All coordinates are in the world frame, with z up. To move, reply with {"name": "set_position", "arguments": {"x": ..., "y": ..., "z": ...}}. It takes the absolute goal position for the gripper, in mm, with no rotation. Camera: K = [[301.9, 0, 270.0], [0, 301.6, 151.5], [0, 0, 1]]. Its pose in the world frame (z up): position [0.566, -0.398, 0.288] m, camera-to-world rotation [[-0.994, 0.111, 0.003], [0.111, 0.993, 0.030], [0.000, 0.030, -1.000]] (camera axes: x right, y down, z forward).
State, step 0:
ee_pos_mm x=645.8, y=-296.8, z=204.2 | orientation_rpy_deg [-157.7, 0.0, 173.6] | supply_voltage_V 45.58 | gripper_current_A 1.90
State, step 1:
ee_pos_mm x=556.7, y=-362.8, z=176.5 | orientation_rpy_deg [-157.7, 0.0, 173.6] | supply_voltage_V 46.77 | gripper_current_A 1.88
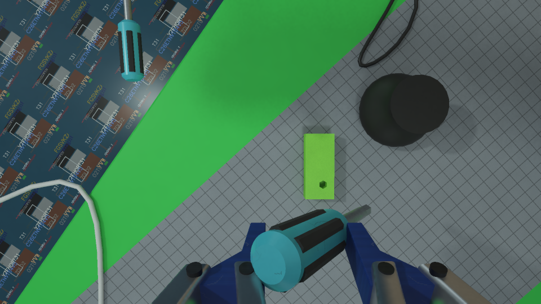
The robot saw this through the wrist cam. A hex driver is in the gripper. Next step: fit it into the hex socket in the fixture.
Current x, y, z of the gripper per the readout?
x=556.7, y=-362.8, z=176.5
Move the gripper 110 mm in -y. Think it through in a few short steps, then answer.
Now at x=556.7, y=-362.8, z=176.5
Move by x=0.0, y=-110.0, z=0.0
x: 556.7 + 0.0 = 556.7
y: -362.8 - 110.0 = -472.8
z: 176.5 + 0.0 = 176.5
So: {"name": "set_position", "arguments": {"x": 556.7, "y": -472.8, "z": 176.5}}
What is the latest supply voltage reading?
46.77 V
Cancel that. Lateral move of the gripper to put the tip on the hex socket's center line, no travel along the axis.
{"name": "set_position", "arguments": {"x": 565.2, "y": -365.8, "z": 176.5}}
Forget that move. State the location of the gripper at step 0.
x=645.8, y=-296.8, z=204.2
